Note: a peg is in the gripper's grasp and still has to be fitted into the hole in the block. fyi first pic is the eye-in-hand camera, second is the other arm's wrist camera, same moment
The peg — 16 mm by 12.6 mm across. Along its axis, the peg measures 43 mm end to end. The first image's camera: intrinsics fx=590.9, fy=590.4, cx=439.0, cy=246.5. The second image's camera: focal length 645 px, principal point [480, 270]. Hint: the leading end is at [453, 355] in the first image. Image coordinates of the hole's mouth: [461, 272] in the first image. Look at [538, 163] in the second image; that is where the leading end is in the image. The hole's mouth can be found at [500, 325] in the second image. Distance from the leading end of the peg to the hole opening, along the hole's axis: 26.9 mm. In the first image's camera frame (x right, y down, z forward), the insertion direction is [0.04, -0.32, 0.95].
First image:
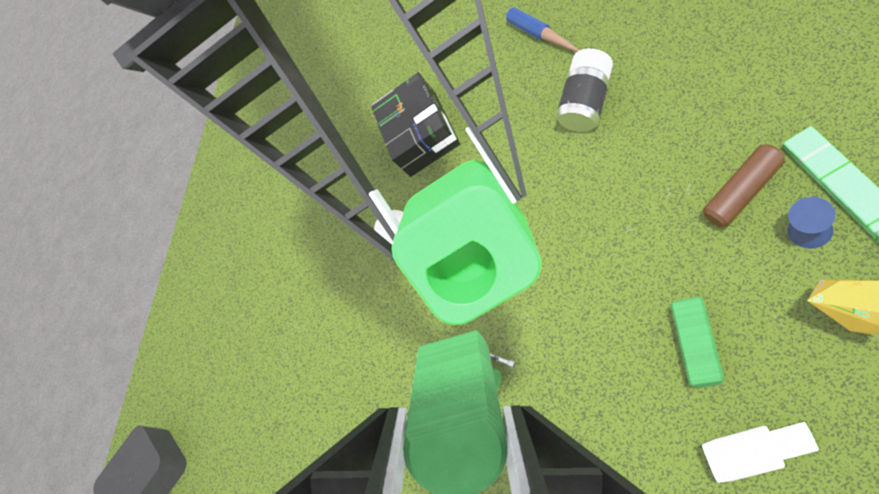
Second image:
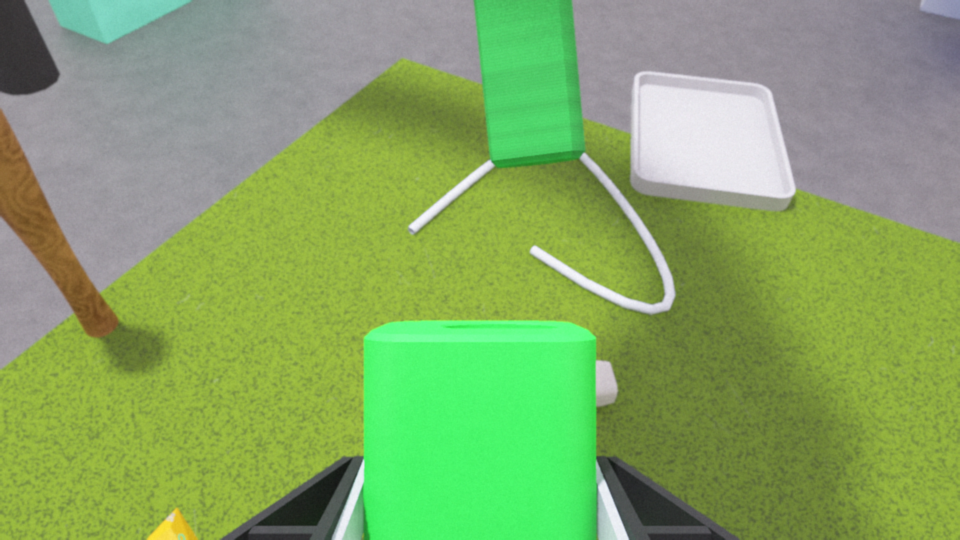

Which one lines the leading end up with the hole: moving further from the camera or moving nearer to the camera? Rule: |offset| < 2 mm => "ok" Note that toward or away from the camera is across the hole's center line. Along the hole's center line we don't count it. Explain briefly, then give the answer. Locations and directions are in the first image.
The first image: leading end at [453, 355], hole at [461, 272]
The second image: leading end at [538, 163], hole at [500, 325]
Let g be the gap along the axis, d the offset away from the first image's camera, and s the offset to the right in the first image
s ≈ -1.5 mm
In the first image it looks 18.6 mm out along the axis: 0.36 g + 0.93 d + 0.01 s = 18.6
In the second image it looks 27.3 mm out along the axis: 1.0 g + 0.05 d + 0.03 s = 27.3
Solving: g = 26.9 mm, d = 9.6 mm
=> Nearer

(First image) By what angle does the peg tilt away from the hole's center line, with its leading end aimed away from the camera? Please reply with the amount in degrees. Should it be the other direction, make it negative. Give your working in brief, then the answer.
Leading end at [453, 355]
30 mm back along its center line: [454, 416]
If it were straight, that would be at [450, 441]
The difference has a component of 23.8 px nearer to the camera
At about 4.89 px/mm, that's 23.8 / 4.89 = 4.9 mm
Its rear end leans asin(4.9 / 30) = 9° that way, so its leading end points further from the camera
=> 9

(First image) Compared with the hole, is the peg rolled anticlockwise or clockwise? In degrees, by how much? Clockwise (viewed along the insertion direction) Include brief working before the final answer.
Across its leading end, its midline runs from [423, 364] to [483, 347]
Matched to the hole, that would run from [427, 372] to [479, 339]
So it's rolled about 17° clockwise
=> Clockwise, 17°

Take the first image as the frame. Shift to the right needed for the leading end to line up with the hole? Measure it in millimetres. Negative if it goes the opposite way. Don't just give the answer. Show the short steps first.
Leading end at [453, 355], hole at [461, 272]
Gap along the axis ≈ 26.9 mm
Pushed straight in, it lands at [454, 305]
Its miss has a component of 5.9 px to the left
Scale that way ≈ 3.81 px/mm
Offset = 5.9 / 3.81 = 1.5 mm
=> 1.5

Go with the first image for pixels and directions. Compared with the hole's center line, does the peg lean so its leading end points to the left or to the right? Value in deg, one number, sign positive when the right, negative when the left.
-1
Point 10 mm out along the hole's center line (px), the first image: [461, 287]
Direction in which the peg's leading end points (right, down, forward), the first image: [0.02, -0.17, 0.99]
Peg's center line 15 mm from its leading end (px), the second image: [529, 72]
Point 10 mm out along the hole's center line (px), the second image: [500, 261]
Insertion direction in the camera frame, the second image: [0.00, 1.00, -0.02]
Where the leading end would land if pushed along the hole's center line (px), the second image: [538, 323]

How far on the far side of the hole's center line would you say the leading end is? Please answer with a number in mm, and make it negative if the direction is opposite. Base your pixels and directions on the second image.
7.4

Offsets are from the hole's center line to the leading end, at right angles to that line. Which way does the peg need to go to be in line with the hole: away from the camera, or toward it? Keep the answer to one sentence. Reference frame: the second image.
It needs to go toward the camera.
